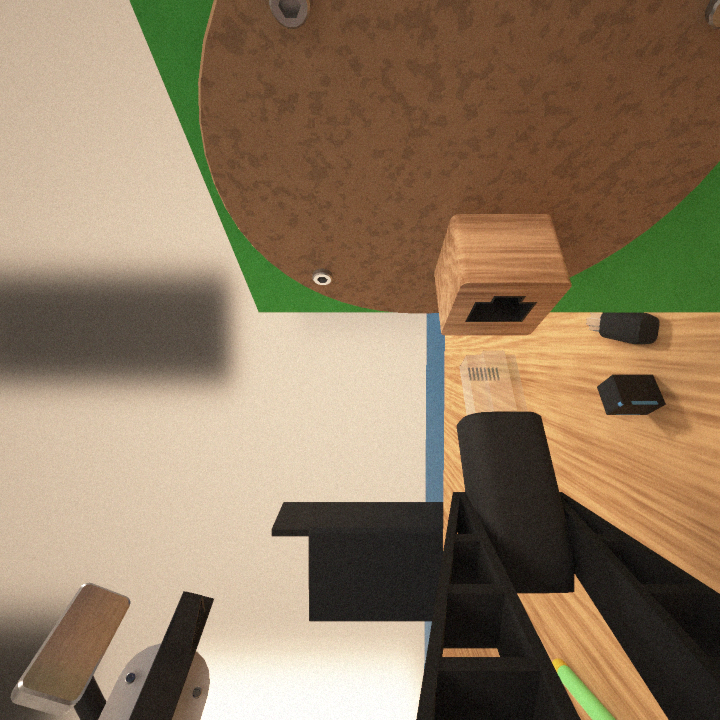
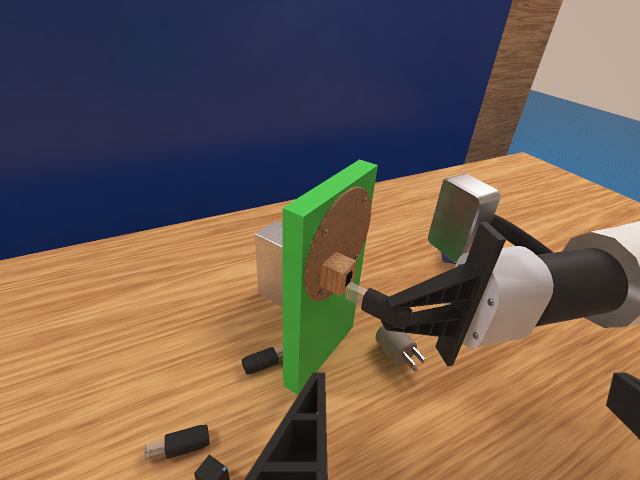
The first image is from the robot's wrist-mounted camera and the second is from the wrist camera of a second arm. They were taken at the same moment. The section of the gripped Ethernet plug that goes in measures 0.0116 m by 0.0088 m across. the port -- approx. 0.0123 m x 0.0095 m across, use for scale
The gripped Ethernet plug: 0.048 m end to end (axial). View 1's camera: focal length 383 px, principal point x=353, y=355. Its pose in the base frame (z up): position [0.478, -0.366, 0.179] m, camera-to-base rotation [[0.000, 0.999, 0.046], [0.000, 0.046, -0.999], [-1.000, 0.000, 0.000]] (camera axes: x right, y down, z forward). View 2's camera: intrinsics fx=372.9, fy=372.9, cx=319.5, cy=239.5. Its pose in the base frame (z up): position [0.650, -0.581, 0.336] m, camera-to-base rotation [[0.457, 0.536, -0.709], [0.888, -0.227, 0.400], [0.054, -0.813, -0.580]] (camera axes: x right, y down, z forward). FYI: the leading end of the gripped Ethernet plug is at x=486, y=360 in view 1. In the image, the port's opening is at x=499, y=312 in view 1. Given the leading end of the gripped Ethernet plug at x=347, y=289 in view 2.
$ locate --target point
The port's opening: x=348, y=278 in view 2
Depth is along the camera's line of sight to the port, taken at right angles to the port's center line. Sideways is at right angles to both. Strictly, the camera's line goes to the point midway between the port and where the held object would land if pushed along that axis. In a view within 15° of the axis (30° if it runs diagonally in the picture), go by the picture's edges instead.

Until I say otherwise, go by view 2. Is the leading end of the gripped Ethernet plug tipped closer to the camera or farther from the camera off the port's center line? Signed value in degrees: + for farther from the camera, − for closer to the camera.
-1
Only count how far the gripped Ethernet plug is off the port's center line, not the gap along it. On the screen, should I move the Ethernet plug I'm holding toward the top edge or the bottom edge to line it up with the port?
top
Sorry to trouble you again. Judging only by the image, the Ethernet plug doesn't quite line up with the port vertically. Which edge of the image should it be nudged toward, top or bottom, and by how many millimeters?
Top, 8.0 mm
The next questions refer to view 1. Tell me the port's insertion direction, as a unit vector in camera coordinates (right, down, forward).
[0.00, -0.90, 0.44]
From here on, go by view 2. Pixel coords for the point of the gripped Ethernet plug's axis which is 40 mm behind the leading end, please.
x=397, y=314
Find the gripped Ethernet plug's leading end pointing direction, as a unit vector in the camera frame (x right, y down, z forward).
[-0.83, -0.37, 0.42]
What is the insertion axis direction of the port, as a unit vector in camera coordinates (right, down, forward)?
[-0.83, -0.36, 0.43]
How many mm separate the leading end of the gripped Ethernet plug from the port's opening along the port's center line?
6.4 mm
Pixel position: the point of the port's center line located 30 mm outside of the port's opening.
x=383, y=295
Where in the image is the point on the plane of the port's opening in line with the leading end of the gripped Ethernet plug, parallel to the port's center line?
x=340, y=286
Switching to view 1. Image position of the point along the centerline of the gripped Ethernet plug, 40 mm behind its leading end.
x=519, y=541
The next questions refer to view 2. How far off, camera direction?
8.6 mm too close to the camera.
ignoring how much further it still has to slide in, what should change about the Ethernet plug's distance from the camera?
make it farther
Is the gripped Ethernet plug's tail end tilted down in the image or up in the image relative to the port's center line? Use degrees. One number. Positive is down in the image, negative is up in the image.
0
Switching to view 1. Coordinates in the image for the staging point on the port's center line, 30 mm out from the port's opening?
x=525, y=446
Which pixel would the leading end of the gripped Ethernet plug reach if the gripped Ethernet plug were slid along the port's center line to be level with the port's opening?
x=482, y=337
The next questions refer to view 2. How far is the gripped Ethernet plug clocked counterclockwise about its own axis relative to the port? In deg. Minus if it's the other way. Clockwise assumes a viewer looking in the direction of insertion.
0
